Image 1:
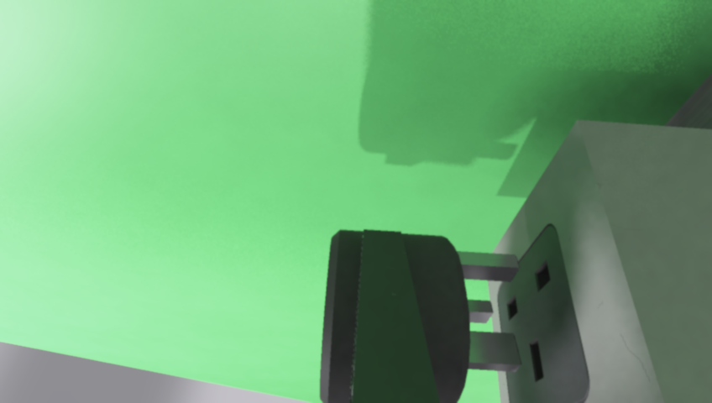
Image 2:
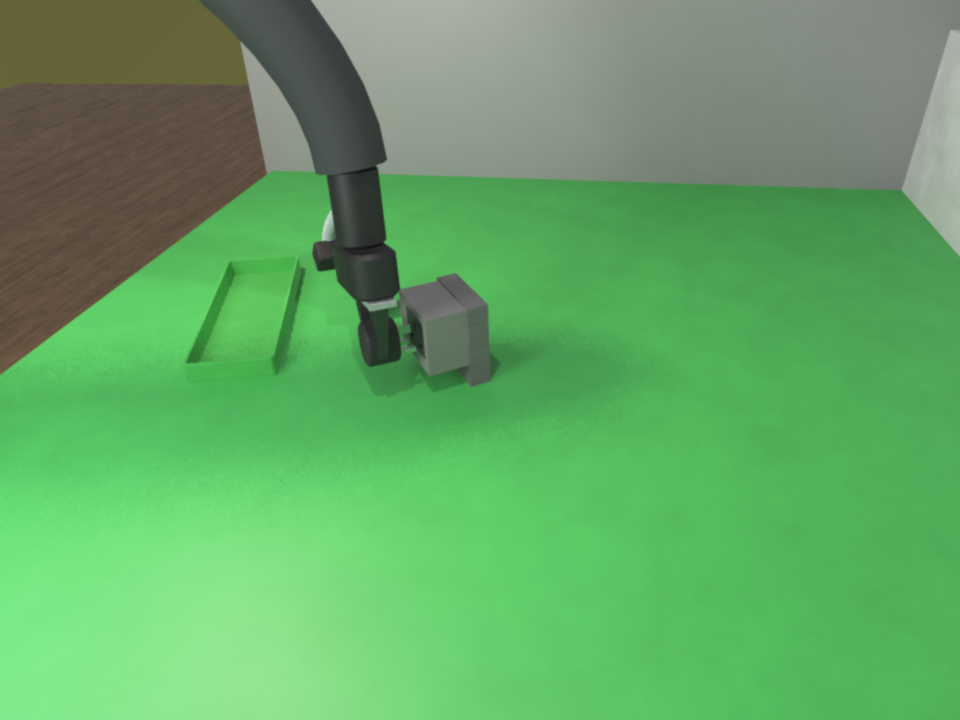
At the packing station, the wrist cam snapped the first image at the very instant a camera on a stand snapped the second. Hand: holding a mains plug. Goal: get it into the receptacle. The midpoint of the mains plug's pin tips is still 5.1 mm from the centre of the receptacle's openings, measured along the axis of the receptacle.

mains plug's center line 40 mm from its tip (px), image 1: (353, 315)
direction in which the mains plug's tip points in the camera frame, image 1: [1.00, 0.06, 0.02]
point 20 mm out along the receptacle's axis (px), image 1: (452, 322)
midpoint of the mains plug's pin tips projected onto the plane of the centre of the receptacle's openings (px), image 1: (529, 325)
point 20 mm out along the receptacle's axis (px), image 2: (395, 337)
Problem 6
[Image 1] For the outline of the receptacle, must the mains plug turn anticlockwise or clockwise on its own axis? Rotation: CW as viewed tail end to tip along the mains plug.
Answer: clockwise
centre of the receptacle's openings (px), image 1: (531, 329)
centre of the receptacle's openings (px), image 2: (415, 332)
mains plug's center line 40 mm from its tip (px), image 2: (370, 343)
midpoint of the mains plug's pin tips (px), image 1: (509, 324)
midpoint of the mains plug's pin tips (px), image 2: (411, 335)
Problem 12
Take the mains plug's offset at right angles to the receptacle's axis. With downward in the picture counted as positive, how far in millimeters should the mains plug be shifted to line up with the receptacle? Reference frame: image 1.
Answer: +0.8 mm
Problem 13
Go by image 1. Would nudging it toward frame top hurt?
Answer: Yes
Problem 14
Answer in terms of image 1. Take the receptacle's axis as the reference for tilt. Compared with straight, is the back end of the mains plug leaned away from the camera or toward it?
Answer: Toward the camera
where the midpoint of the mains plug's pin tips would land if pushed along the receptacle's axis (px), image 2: (416, 333)
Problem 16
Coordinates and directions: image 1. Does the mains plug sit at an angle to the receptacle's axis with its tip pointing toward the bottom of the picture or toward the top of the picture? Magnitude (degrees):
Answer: up, 1 degree
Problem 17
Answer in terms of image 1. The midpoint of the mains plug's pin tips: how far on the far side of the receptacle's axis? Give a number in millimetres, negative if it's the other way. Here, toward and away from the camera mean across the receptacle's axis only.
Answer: 1.3
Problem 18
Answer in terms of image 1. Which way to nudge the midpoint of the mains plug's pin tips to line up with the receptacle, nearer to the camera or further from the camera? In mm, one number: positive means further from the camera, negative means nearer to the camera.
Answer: -1.3
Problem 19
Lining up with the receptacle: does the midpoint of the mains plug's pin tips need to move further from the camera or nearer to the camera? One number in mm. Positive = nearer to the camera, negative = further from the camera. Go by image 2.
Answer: -0.2
